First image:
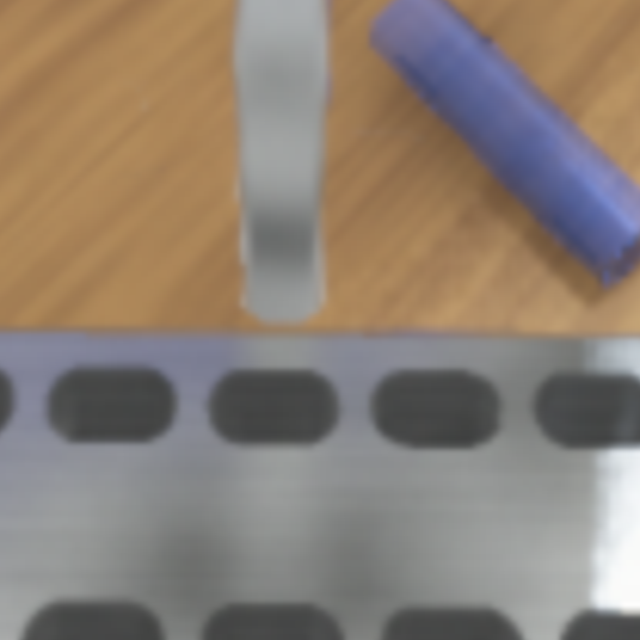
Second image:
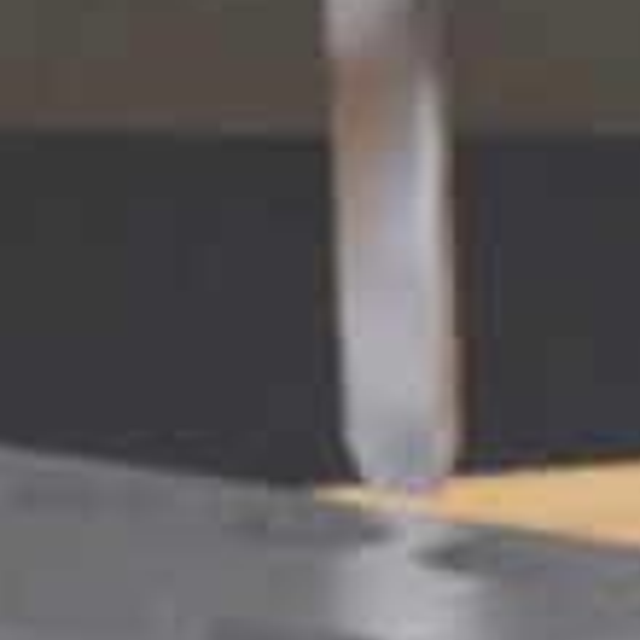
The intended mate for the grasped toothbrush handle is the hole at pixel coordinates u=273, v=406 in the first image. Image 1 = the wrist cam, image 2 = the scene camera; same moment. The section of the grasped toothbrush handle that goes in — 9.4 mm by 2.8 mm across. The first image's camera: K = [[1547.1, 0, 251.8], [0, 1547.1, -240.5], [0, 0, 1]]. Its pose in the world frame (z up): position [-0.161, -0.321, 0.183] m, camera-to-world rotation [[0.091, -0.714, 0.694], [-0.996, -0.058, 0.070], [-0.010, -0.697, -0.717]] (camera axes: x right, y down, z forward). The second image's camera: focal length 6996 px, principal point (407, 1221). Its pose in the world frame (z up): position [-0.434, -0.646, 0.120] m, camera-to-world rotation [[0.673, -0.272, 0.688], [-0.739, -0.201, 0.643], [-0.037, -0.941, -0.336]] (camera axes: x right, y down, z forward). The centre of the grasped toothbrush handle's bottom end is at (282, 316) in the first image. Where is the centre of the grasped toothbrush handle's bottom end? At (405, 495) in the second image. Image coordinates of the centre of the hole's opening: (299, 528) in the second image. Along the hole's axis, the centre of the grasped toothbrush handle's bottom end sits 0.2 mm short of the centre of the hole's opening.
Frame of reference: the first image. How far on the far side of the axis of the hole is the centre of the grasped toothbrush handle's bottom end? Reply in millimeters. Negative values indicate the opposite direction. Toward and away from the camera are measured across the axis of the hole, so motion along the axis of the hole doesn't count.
10.8
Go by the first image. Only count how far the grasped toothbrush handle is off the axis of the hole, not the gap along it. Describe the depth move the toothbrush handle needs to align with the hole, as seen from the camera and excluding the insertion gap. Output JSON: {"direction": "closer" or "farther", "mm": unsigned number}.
{"direction": "closer", "mm": 10.8}
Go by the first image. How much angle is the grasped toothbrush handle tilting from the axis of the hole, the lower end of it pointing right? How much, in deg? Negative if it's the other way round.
0
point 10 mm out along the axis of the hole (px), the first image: (273, 370)
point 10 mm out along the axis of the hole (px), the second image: (293, 388)
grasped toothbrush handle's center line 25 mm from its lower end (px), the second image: (390, 146)
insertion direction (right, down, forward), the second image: [0.04, 0.94, 0.34]
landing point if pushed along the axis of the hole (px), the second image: (405, 497)
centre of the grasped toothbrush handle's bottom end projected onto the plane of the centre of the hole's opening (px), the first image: (282, 316)
